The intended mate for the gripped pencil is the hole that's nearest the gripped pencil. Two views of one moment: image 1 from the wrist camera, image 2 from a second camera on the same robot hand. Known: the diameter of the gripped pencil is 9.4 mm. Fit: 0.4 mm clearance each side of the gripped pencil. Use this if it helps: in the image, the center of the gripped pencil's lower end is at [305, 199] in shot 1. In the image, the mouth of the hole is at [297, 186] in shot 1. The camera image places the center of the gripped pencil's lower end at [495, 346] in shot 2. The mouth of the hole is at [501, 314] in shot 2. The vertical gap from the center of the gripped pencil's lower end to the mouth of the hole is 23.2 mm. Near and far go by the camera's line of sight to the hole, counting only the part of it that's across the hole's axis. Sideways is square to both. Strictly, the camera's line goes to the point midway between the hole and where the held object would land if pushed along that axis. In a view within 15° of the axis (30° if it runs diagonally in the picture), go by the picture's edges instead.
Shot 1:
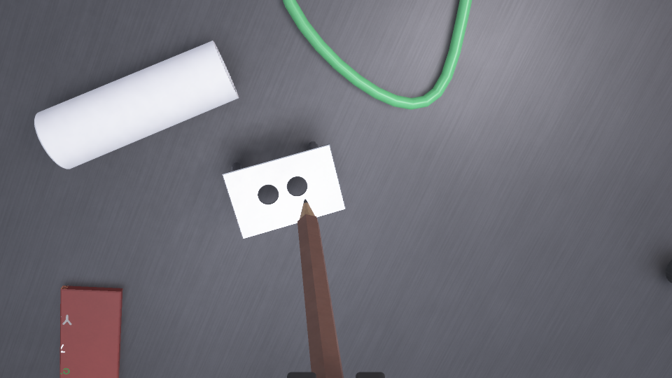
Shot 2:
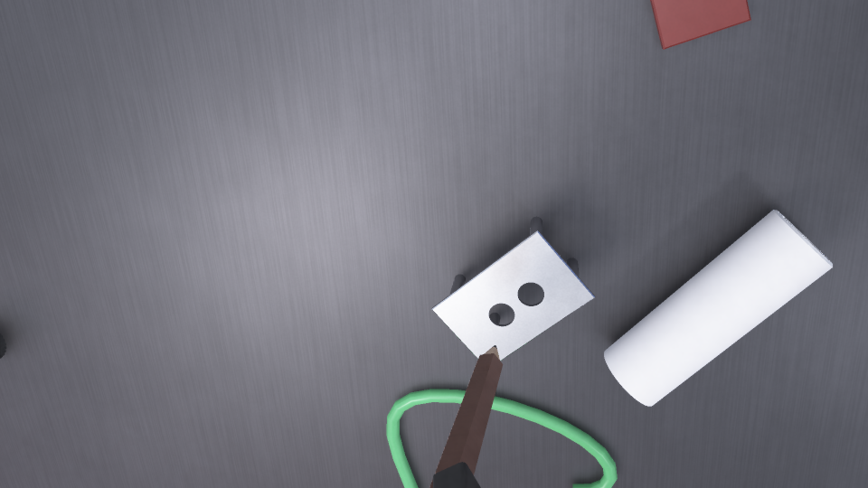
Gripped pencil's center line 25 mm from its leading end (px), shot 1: [309, 229]
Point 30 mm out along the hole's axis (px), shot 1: [304, 204]
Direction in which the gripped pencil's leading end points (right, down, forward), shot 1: [-0.11, -0.46, 0.88]
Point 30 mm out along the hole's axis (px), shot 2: [496, 354]
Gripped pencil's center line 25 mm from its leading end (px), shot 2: [487, 370]
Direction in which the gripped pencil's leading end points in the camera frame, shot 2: [0.19, -0.17, 0.97]
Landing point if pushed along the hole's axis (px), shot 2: [499, 316]
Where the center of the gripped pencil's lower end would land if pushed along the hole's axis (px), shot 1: [299, 186]
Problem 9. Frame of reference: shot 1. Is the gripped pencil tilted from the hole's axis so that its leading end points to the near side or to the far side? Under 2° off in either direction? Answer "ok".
Near side
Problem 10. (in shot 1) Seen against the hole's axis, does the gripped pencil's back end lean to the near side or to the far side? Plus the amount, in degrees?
Far side, 9.5°
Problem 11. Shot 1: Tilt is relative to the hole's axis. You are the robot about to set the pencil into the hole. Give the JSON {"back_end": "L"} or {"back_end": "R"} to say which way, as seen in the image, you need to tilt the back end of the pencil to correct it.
{"back_end": "R"}
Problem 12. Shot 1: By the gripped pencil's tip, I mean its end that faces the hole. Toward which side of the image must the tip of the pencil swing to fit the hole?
Left
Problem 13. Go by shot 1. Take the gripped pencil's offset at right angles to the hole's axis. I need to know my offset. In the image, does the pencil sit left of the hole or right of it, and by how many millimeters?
Right of it, 1.1 mm
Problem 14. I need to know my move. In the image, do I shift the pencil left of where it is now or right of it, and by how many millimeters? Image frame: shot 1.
Left of it, 1.1 mm
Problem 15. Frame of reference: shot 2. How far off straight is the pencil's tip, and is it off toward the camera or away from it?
11.5°, away from the camera
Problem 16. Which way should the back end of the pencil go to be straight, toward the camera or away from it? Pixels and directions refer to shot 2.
Away from the camera, by 11.5°.
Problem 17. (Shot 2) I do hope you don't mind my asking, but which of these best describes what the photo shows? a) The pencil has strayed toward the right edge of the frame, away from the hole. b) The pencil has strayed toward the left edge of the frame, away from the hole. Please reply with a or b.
b
